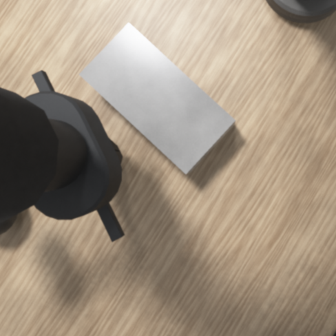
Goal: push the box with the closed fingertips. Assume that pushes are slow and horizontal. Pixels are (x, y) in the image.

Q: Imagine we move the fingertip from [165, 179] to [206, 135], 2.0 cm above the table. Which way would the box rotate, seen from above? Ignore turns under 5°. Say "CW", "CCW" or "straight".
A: CCW
